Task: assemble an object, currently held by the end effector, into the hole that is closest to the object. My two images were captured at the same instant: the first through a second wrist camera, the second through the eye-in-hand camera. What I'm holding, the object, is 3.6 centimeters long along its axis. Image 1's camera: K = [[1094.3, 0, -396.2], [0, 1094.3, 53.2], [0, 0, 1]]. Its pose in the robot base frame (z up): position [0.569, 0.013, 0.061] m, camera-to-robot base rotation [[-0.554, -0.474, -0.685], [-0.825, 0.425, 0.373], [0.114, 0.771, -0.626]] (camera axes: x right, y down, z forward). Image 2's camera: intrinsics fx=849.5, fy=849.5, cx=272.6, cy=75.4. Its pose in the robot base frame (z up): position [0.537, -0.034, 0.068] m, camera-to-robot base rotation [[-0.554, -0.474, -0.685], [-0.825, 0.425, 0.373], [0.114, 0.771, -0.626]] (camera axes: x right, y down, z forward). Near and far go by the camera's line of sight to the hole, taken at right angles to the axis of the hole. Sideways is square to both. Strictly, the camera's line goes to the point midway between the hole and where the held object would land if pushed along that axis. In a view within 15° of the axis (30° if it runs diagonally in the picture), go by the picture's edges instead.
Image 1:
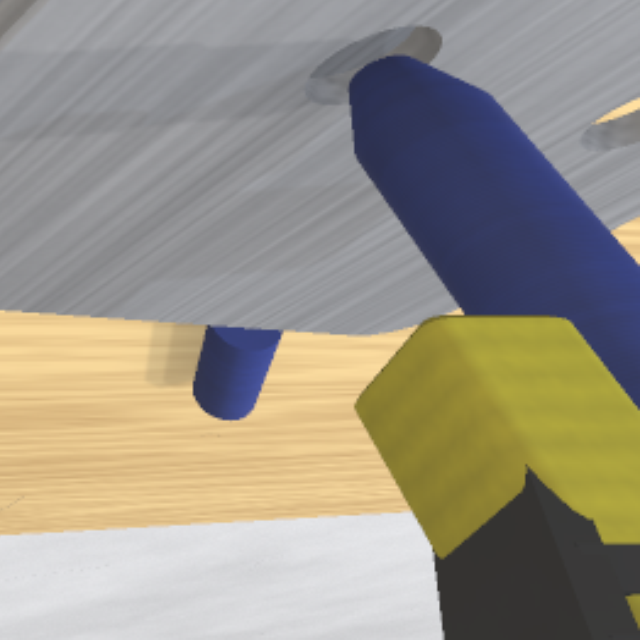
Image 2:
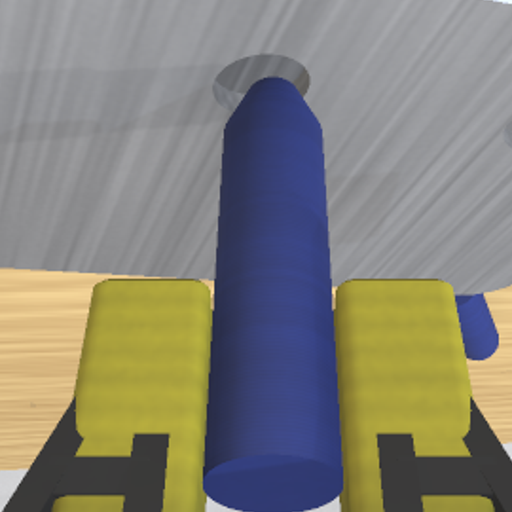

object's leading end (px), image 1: [383, 79]
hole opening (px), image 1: [372, 67]
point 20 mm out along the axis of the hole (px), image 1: [551, 320]
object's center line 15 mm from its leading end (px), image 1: [510, 241]
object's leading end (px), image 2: [273, 95]
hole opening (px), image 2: [261, 86]
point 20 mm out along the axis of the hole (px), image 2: [288, 282]
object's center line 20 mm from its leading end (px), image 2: [273, 273]
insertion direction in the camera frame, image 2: [-0.11, -0.77, 0.63]
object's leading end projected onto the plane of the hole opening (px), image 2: [272, 90]
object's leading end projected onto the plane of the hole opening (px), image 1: [379, 72]
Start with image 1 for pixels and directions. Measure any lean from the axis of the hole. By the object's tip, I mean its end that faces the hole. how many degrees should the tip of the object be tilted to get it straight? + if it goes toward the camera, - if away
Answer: +11.1°
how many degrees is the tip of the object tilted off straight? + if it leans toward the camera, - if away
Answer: -11.1°
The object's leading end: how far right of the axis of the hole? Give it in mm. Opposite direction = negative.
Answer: 0.2
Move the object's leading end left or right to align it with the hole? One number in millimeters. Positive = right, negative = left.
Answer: -0.2
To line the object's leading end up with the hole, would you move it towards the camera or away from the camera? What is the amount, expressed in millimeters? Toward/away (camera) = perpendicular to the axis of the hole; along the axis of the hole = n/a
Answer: 1.3 mm towards
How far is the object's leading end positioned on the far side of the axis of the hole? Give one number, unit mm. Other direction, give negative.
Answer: 1.3
